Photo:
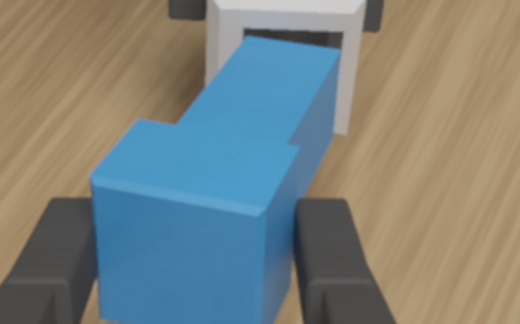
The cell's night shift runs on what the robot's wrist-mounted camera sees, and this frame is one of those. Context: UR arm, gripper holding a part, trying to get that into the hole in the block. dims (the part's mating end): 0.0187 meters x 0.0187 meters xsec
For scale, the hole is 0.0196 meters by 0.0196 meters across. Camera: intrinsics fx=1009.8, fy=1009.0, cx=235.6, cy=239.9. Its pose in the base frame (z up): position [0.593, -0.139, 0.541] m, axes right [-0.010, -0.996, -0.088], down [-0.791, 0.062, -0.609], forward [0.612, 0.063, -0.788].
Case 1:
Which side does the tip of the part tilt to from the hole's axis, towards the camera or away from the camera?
away
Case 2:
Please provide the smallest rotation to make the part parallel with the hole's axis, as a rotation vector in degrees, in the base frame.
[3, -10, 16]
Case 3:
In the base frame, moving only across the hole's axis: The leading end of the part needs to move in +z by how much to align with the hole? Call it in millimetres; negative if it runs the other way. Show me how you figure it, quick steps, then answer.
Move right ≈ 0.0 mm, along [0.00, -1.00, 0.00]
Move away from the camera ≈ -0.1 mm, along [-0.16, 0.00, -0.99]
z: 0.0 × 0.0 + -0.1 × -0.99 = 0.1 mm
So: 0.1
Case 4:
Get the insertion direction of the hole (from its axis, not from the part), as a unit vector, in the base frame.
[0.99, 0.00, -0.16]
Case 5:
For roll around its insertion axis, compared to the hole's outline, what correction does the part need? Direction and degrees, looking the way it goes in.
Clockwise 2°
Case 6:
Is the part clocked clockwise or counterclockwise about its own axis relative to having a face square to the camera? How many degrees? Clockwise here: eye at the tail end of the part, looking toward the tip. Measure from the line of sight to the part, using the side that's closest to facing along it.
counterclockwise, 26°
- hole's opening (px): (289, 72)
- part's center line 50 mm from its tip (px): (208, 217)
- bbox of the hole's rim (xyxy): [238, 27, 344, 114]
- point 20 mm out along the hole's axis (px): (293, 132)
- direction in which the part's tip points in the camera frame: [0.30, -0.53, 0.79]
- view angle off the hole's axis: 34°
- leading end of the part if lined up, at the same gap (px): (290, 86)
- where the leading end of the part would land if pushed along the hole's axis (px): (289, 73)
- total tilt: 20°
